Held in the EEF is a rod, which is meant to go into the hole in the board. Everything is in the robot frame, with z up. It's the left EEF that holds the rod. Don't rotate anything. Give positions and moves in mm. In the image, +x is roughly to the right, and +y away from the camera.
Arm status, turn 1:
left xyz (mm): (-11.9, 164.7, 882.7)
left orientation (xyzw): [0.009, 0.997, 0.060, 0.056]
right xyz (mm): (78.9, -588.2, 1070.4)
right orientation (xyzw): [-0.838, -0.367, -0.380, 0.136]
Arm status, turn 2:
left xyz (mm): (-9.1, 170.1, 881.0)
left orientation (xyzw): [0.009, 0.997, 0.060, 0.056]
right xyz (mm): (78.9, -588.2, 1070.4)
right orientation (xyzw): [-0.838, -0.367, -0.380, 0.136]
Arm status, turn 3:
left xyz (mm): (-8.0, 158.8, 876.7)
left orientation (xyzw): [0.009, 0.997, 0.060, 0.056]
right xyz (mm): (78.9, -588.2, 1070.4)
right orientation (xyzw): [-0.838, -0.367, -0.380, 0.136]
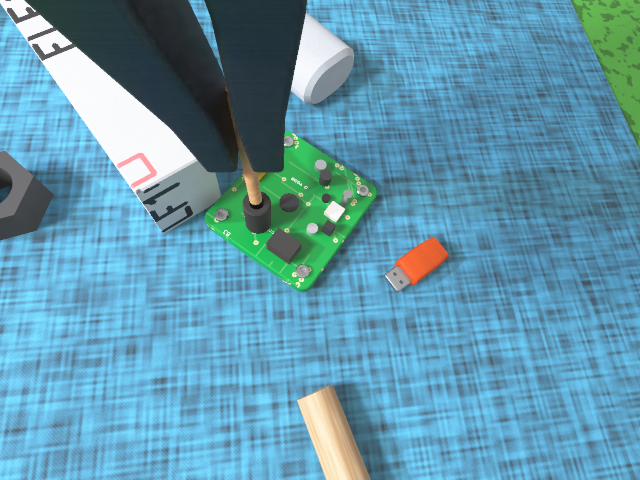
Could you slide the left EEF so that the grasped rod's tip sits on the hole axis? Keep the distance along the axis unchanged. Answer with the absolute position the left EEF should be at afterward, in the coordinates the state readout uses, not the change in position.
(-7.7, 158.2, 876.7)
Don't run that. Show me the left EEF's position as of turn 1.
(-11.9, 164.7, 882.7)
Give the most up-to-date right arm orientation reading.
[-0.838, -0.367, -0.380, 0.136]
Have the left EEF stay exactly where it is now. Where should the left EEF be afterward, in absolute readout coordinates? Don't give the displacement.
(-8.0, 158.8, 876.7)
